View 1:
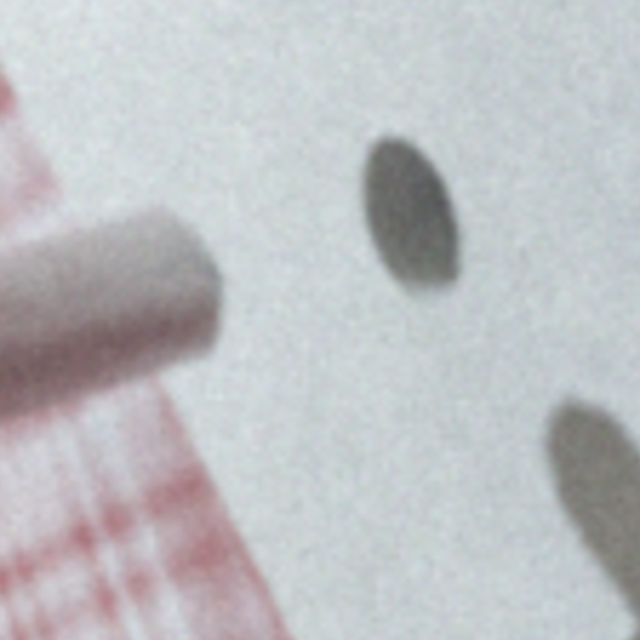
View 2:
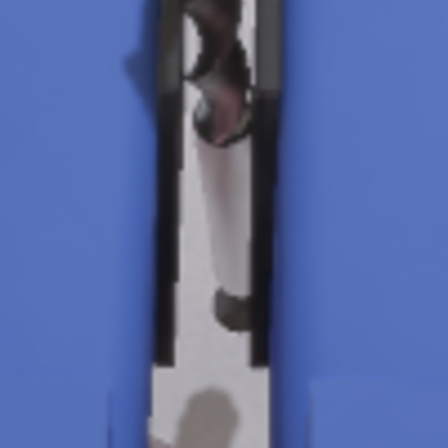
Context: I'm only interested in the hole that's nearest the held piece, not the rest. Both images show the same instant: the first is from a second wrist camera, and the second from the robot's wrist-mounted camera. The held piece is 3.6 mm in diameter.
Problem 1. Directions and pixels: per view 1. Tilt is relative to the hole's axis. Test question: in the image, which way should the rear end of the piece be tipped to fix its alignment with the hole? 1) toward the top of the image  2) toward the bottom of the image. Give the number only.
1
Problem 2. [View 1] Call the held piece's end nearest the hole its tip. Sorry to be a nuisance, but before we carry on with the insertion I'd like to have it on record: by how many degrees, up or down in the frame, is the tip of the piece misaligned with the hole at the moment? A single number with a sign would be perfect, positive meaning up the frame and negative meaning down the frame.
+3°
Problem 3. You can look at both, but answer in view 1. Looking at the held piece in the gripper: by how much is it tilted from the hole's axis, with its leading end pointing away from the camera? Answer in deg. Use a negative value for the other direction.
-2
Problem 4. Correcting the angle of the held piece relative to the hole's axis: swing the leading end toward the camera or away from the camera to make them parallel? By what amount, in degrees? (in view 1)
2° away
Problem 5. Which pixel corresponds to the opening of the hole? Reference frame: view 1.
(410, 219)
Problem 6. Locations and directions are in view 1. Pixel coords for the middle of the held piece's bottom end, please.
(190, 276)
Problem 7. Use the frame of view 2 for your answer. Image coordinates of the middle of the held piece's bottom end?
(242, 272)
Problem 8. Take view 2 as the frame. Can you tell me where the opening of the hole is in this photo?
(241, 304)
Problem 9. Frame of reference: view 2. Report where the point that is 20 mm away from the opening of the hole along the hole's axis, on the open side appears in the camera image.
(247, 178)
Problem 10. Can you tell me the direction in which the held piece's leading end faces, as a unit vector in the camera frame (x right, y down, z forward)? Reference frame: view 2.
[0.04, 0.57, 0.82]
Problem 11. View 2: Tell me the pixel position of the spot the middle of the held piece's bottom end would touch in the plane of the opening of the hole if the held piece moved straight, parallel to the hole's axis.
(241, 304)
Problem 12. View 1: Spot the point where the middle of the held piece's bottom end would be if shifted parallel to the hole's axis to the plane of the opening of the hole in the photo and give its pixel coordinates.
(410, 219)
